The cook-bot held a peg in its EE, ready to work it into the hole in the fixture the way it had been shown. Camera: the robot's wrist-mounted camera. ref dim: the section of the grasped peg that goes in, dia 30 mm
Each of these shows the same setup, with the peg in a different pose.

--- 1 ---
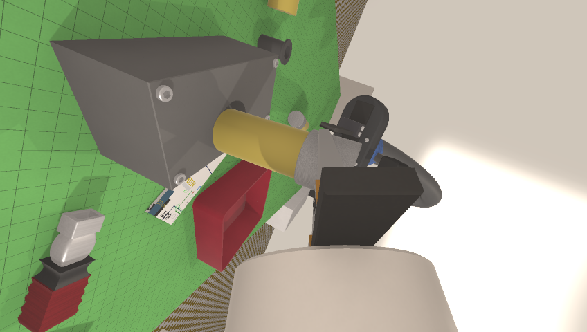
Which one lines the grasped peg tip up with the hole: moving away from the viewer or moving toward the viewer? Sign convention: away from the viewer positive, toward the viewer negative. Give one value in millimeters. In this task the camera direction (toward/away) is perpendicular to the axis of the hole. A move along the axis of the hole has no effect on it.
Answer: +5

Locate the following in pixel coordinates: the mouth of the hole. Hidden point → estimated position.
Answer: [233, 122]

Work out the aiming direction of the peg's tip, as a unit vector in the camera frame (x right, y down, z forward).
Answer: [-0.91, -0.32, 0.25]

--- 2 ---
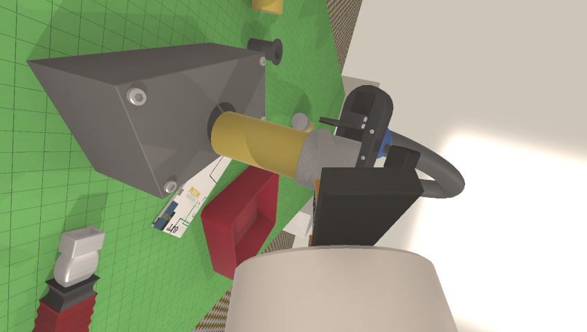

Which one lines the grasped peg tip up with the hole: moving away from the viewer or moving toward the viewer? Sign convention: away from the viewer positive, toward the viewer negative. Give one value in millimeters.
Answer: +1

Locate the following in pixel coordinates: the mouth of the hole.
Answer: [223, 125]

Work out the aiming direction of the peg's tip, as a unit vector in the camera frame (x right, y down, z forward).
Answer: [-0.93, -0.29, 0.23]

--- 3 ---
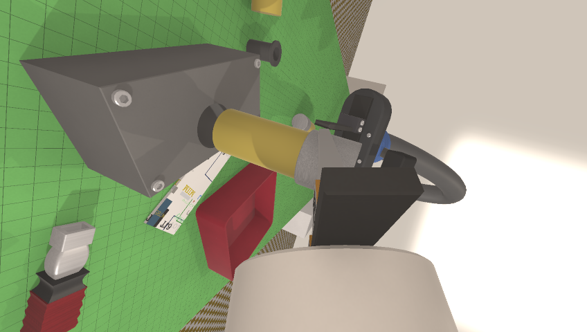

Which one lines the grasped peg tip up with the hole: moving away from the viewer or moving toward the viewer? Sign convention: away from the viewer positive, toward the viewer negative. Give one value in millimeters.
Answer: 0

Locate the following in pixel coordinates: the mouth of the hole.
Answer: [215, 126]

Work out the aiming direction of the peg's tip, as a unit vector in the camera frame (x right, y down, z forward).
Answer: [-0.91, -0.32, 0.25]

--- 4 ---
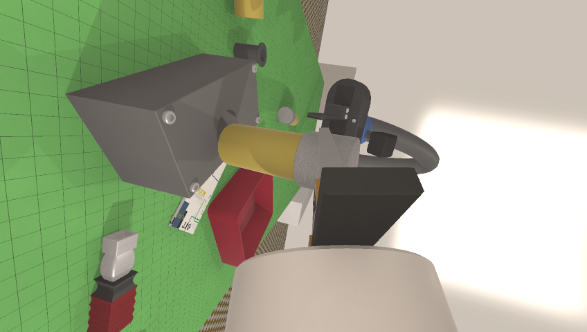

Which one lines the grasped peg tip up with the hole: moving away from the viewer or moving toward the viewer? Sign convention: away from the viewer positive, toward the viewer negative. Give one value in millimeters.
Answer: +12

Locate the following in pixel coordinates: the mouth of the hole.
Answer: [228, 130]

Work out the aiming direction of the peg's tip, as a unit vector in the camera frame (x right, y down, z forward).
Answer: [-0.90, -0.20, 0.38]

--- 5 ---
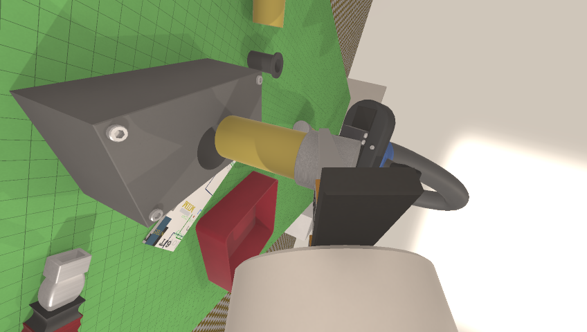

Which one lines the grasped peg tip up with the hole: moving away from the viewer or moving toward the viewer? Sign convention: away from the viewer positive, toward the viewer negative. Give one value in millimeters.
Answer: -7

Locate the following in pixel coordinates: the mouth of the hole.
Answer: [215, 147]

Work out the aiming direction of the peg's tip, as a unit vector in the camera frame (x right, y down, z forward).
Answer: [-0.91, -0.27, 0.31]

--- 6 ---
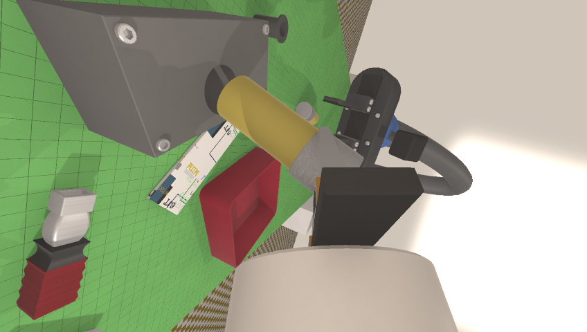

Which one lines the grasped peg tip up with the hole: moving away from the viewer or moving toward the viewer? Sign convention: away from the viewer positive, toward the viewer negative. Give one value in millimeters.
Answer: +2

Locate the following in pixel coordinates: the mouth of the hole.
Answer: [222, 90]

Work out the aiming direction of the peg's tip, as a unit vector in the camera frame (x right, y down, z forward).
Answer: [-0.78, -0.61, 0.12]

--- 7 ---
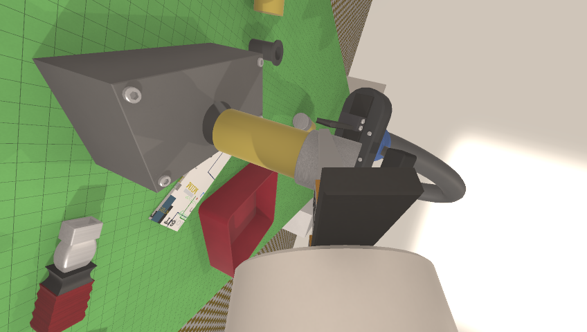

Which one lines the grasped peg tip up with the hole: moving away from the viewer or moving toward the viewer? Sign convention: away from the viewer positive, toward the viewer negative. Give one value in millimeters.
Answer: +3

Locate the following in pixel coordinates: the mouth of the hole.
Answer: [219, 123]

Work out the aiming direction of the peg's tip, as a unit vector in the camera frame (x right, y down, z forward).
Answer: [-0.91, -0.32, 0.25]

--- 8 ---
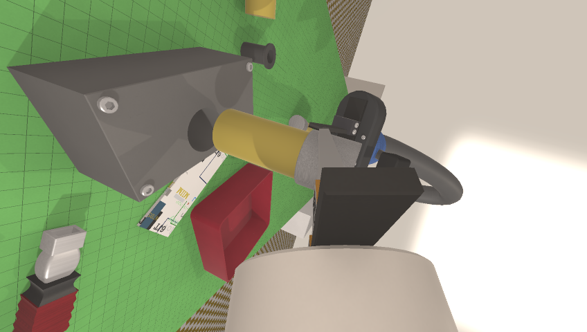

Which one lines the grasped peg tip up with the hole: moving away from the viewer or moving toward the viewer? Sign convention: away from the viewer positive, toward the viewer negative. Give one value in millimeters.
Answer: -1

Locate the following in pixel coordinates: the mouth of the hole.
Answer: [206, 130]

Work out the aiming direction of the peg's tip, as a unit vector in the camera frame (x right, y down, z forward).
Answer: [-0.91, -0.32, 0.25]
